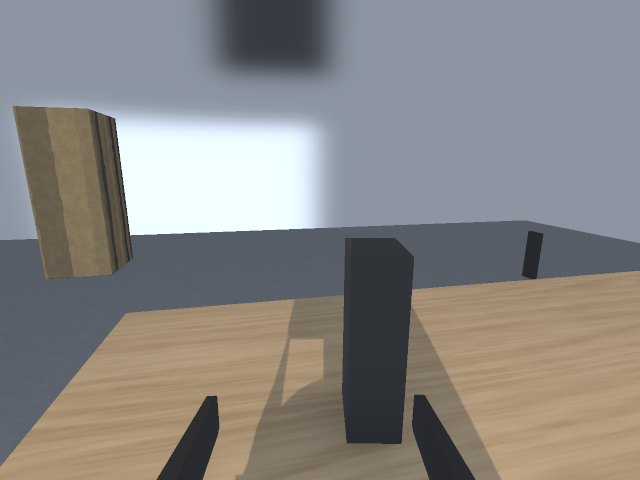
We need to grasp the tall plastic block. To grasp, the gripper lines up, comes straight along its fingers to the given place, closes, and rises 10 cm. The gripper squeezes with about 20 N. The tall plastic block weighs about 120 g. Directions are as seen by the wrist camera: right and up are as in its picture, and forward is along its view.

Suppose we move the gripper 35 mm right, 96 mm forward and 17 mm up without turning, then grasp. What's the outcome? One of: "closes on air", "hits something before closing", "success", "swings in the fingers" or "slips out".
success

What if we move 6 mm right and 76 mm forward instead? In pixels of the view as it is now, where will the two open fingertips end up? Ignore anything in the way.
(274, 334) and (382, 334)

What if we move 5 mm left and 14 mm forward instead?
(216, 388) and (385, 387)

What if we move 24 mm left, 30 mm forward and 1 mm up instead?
(178, 368) and (326, 367)

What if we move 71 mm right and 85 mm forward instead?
(395, 329) and (497, 329)

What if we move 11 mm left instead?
(181, 411) and (376, 409)

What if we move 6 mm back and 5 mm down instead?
(211, 439) and (419, 437)

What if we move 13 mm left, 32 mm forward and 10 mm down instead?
(210, 394) and (355, 393)
